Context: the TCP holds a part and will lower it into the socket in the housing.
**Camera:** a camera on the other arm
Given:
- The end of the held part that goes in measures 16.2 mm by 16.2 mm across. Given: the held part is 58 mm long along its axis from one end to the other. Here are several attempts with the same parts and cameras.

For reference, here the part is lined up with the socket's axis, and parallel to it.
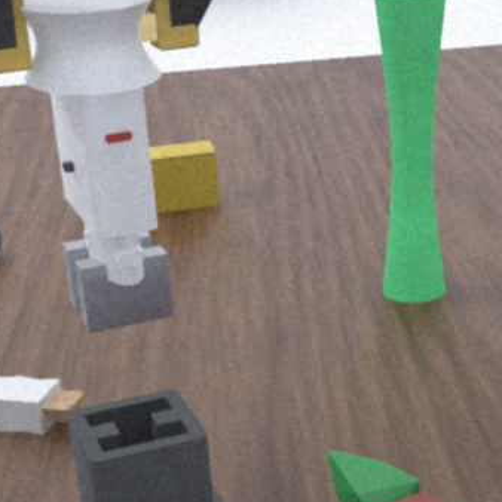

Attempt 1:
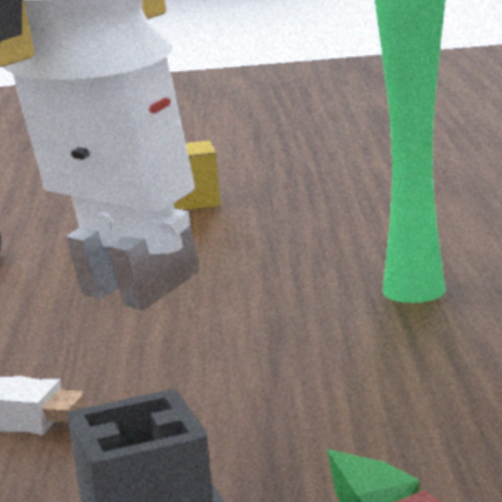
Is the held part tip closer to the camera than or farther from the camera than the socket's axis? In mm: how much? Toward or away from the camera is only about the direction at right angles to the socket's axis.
0.0 mm

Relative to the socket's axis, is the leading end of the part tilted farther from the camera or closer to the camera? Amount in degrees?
6° farther

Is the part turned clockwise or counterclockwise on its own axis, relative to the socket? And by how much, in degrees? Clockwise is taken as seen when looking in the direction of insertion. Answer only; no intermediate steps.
30° counterclockwise

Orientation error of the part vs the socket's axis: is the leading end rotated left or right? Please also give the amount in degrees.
7° right

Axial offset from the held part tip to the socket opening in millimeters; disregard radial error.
29.2 mm

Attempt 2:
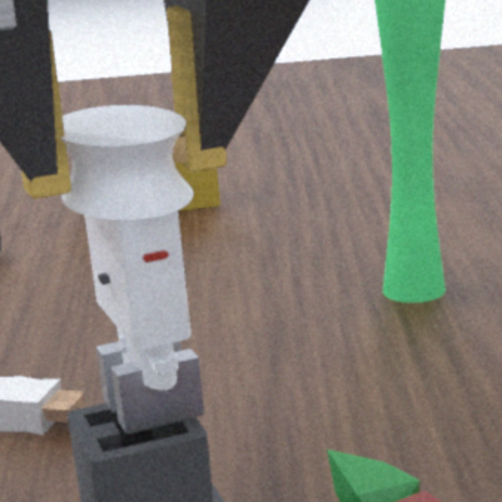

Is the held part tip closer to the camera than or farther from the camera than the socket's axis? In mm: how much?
2.5 mm farther

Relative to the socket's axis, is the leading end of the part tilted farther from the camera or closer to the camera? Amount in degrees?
1° closer

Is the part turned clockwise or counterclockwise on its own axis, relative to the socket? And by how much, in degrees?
2° counterclockwise

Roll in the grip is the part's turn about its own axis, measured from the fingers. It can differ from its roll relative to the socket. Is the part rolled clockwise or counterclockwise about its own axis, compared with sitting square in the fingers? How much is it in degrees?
0°

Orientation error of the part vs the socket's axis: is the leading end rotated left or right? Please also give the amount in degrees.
0°

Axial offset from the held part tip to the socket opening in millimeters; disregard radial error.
1.3 mm

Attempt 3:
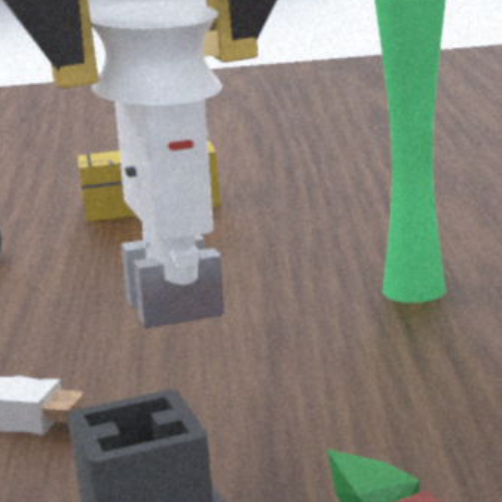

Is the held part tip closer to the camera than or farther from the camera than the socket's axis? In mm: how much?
11.8 mm farther

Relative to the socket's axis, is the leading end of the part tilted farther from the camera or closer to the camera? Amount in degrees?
1° closer

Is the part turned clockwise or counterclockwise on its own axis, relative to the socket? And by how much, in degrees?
2° clockwise

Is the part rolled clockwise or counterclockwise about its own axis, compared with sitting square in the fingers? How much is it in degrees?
0°

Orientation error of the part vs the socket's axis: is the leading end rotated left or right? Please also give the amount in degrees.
1° left

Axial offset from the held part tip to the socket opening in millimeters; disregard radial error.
18.7 mm

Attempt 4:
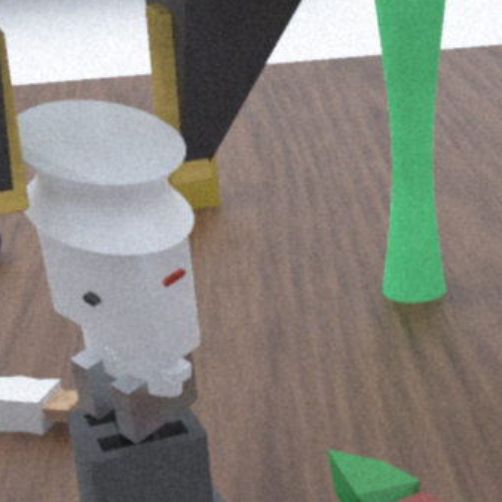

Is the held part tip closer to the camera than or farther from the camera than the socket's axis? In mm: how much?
4.4 mm closer

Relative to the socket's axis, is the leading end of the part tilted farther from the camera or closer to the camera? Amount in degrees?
14° farther

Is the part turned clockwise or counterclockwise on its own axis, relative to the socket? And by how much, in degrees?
26° counterclockwise

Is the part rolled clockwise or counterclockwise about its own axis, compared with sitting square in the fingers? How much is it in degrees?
27° counterclockwise

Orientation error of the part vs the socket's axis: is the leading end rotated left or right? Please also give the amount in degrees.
2° right

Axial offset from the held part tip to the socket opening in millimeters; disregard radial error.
6.0 mm

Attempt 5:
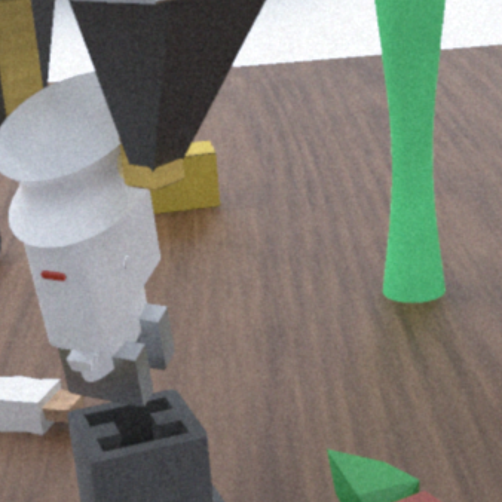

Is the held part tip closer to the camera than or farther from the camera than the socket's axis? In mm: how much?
5.6 mm farther

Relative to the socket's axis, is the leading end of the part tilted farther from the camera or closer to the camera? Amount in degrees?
17° farther

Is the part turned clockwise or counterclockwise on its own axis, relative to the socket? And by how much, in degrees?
40° clockwise

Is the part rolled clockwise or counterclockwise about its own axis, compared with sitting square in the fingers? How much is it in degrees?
17° counterclockwise

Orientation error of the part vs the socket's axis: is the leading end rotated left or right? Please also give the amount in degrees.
3° right

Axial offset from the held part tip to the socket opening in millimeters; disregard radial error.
8.4 mm

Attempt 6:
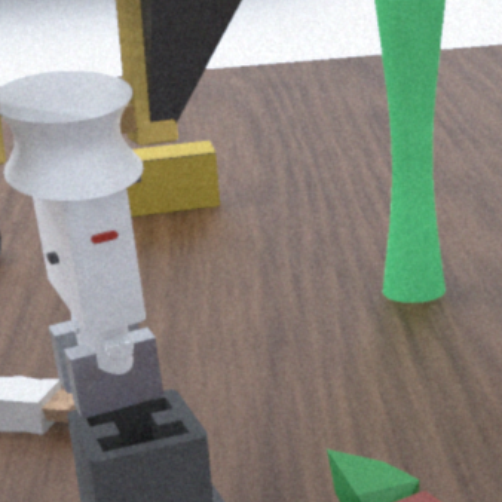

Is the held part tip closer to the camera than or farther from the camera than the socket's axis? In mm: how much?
4.2 mm closer

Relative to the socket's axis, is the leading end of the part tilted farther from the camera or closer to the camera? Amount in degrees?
3° farther

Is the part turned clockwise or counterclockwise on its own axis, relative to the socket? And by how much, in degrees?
3° counterclockwise

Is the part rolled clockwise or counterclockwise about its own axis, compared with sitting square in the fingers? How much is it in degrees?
0°

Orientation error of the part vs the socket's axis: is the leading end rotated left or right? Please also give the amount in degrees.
2° right

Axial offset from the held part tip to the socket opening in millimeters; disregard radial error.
9.9 mm

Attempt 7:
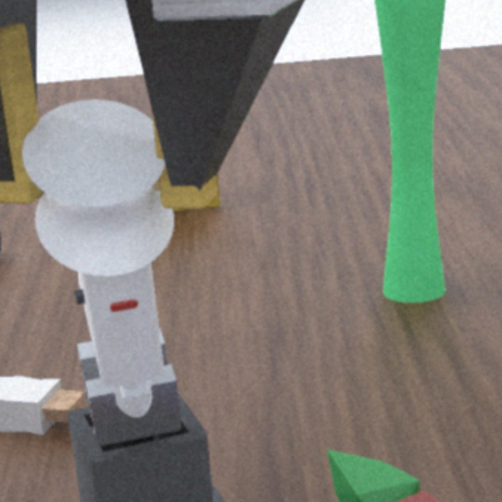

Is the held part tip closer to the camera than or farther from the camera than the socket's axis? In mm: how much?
4.2 mm closer

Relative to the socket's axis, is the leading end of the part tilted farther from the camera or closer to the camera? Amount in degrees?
15° farther

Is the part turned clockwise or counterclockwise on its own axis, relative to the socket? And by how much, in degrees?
7° clockwise

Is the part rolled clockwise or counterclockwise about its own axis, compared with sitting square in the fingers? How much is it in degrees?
31° counterclockwise

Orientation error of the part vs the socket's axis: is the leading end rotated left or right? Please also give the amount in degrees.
1° right

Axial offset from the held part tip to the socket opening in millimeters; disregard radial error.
4.7 mm
